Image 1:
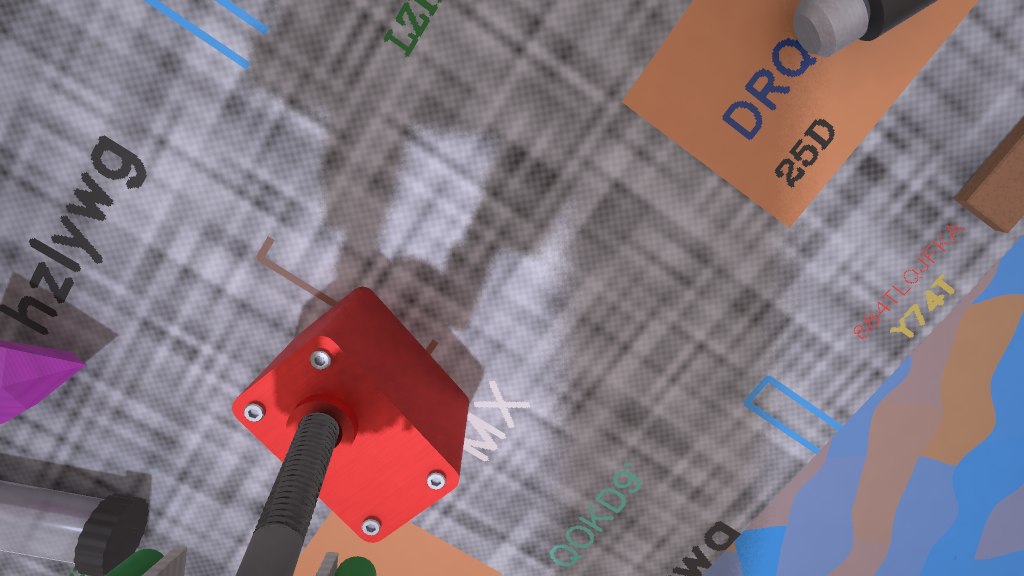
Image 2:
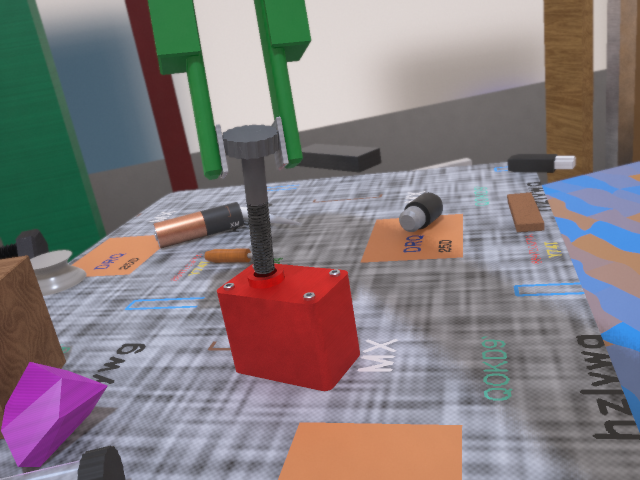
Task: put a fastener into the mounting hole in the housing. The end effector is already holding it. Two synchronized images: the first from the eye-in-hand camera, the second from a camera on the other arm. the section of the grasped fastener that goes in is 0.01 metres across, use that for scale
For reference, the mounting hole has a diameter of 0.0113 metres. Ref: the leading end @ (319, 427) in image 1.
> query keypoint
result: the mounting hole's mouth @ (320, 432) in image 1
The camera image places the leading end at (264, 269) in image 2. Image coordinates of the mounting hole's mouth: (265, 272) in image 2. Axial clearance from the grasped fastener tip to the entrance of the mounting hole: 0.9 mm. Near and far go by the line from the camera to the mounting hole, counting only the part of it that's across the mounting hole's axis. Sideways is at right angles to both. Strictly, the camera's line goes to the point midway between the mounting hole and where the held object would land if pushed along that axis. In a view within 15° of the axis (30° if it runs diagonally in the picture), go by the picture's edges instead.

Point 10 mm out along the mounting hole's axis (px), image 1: (307, 454)
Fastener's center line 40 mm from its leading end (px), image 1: (269, 563)
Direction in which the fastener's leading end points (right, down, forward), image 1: [-0.06, -0.42, 0.90]
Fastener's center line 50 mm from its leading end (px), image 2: (253, 170)
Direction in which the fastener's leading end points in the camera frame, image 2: [0.04, 0.89, 0.46]
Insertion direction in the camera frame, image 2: [0.15, 0.93, 0.34]
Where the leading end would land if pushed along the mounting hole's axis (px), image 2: (264, 270)
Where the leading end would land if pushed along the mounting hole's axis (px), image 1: (320, 425)

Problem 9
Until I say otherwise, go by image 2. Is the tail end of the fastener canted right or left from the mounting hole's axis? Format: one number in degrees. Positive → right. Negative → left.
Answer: 5

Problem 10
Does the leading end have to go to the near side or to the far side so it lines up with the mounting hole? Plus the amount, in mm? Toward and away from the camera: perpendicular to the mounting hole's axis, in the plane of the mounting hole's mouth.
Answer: Near side, 1.8 mm

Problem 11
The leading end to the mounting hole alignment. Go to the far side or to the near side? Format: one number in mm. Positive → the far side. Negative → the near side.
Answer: -1.8

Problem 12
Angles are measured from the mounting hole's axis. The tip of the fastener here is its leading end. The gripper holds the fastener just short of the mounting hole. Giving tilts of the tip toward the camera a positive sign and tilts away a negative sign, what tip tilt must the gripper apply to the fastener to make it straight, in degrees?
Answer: +8°

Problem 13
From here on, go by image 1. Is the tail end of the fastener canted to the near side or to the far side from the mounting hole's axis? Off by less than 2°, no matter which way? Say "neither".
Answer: Far side

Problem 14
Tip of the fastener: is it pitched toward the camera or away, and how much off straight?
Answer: Toward, 6°
